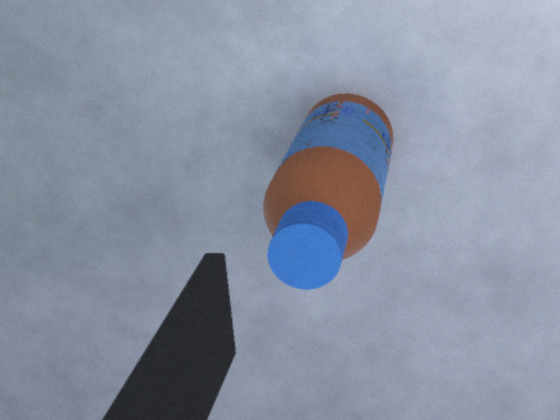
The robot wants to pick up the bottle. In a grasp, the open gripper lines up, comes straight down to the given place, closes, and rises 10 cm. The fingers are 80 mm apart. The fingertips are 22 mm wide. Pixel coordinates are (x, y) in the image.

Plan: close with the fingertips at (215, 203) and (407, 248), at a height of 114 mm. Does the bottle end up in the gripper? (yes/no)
yes
